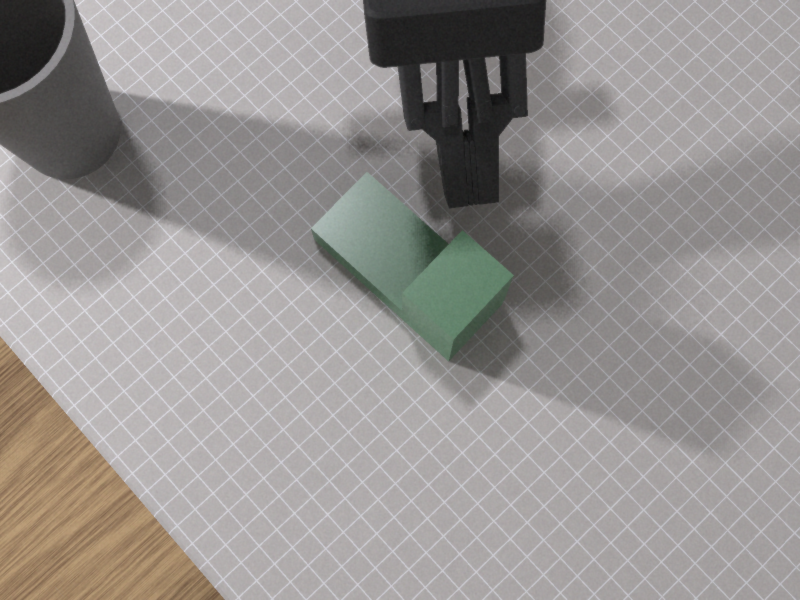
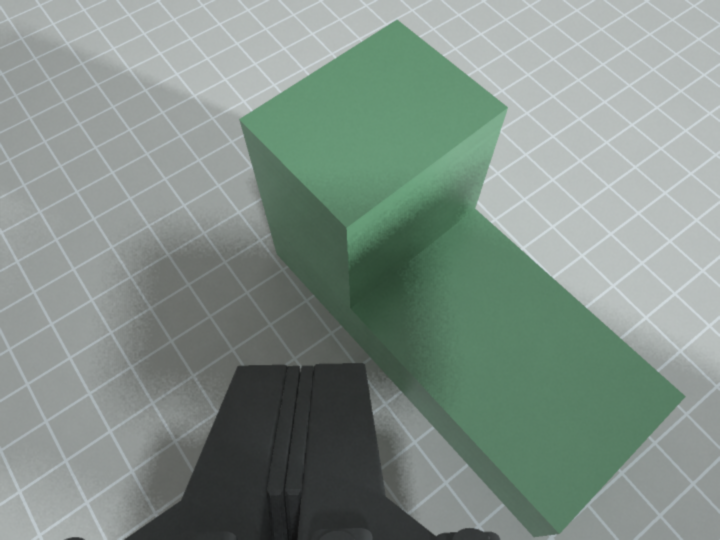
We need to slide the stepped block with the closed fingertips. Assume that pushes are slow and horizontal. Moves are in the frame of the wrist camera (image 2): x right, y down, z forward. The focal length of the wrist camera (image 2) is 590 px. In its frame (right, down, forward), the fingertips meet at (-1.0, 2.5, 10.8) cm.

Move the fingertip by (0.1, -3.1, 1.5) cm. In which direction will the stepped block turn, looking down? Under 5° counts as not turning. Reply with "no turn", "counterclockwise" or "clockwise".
clockwise

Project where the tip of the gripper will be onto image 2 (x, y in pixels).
(317, 241)

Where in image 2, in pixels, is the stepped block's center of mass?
(424, 262)

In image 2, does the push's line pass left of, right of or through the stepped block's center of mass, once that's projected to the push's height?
Left of it
